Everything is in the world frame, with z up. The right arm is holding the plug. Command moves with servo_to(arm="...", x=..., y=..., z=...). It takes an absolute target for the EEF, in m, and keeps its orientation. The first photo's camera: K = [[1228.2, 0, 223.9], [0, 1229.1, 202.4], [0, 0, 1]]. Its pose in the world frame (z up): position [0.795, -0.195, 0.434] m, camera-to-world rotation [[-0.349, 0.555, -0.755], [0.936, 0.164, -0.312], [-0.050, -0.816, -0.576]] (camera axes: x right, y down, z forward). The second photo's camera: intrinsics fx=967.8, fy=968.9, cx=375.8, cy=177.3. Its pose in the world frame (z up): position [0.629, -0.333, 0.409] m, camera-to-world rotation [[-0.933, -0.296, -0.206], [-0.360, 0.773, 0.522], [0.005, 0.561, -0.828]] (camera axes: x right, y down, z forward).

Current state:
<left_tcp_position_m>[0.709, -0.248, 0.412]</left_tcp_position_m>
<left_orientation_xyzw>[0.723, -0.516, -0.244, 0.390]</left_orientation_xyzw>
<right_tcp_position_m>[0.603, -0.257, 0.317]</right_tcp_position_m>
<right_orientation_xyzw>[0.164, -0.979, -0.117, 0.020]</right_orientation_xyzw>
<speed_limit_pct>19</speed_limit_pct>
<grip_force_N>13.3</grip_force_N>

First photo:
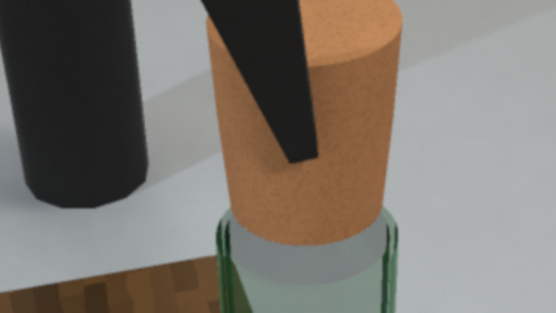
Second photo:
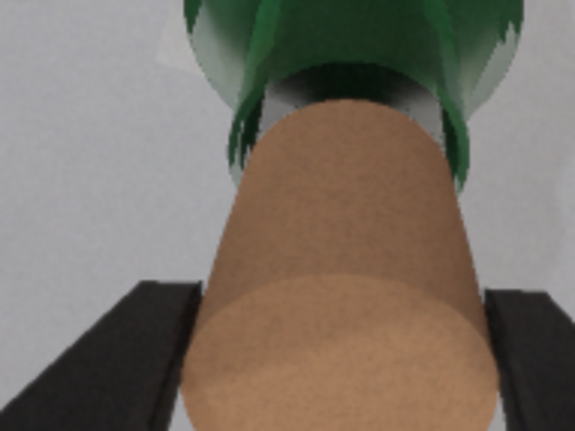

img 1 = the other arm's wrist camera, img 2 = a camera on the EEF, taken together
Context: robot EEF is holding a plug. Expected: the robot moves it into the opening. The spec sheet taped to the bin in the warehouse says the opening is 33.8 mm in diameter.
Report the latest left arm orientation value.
[0.723, -0.516, -0.244, 0.390]

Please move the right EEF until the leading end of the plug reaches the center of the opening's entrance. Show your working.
Now at [0.603, -0.257, 0.317]
Move by [0.000, 0.000, -0.008]
x: 0.603 + 0.000 = 0.603
y: -0.257 + 0.000 = -0.257
z: 0.317 - 0.008 = 0.309
Final answer: servo_to(arm="right", x=0.603, y=-0.257, z=0.309)
